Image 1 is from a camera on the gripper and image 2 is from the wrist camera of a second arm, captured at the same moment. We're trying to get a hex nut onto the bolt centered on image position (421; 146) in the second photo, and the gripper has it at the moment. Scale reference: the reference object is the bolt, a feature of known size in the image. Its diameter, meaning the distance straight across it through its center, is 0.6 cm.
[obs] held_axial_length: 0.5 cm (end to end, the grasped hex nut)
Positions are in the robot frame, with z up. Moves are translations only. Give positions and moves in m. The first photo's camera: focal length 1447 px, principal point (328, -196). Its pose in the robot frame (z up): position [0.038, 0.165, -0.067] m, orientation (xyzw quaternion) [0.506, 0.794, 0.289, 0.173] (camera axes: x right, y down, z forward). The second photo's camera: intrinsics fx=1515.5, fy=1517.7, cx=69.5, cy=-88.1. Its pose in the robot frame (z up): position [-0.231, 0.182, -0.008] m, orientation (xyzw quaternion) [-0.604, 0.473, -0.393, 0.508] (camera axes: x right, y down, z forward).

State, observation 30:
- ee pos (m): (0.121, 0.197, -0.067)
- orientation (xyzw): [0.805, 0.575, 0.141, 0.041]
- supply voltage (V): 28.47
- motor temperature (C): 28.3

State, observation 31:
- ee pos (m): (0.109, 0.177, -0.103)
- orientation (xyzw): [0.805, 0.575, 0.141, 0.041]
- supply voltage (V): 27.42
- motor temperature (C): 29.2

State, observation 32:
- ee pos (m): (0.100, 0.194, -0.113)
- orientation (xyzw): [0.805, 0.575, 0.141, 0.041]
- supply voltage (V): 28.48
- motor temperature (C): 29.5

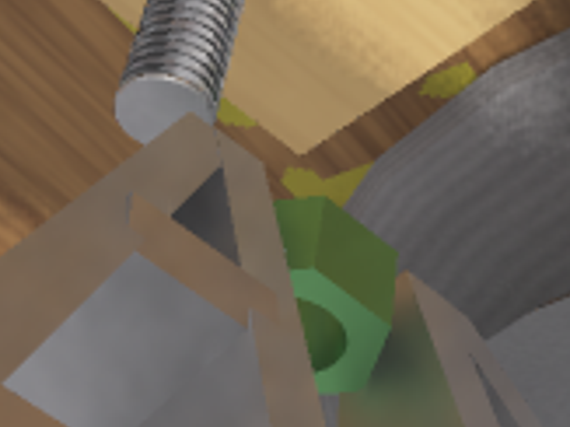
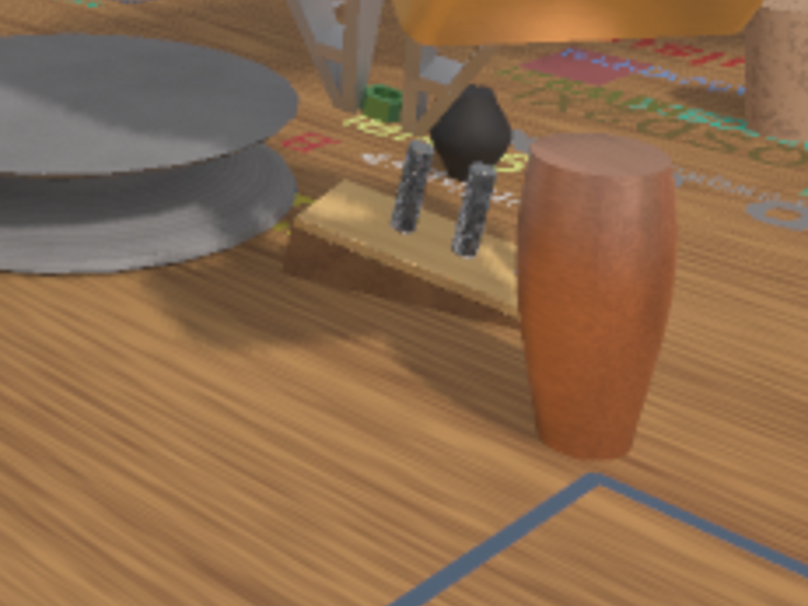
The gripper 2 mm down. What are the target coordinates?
(0.100, 0.194, -0.115)
